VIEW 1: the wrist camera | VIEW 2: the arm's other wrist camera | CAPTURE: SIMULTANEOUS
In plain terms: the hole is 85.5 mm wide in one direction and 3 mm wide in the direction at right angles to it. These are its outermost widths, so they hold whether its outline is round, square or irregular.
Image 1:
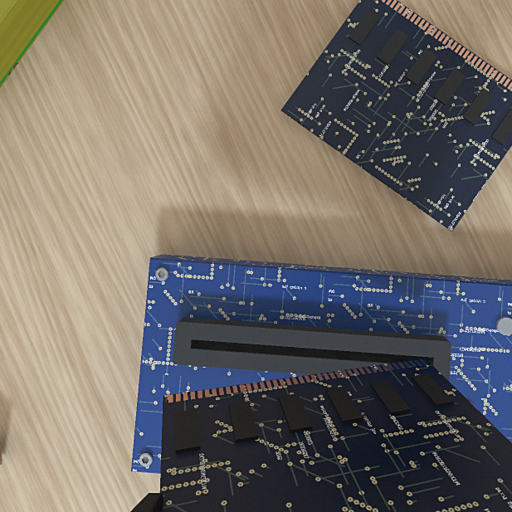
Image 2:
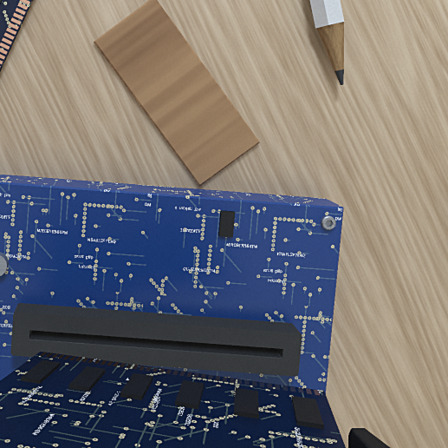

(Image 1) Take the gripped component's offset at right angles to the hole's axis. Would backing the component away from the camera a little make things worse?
Yes

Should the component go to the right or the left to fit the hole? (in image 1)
It should go to the right.

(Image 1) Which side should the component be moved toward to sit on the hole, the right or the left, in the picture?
right

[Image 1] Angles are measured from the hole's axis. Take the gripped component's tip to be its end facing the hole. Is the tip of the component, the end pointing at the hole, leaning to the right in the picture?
No

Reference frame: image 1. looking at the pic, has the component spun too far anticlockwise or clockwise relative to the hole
anticlockwise

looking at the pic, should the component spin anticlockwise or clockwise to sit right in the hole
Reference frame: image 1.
clockwise

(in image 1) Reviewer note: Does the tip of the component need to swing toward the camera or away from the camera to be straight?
The tip needs to swing 12° away from the camera.

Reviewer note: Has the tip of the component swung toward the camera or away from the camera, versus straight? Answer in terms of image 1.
The tip has swung 12° toward the camera.
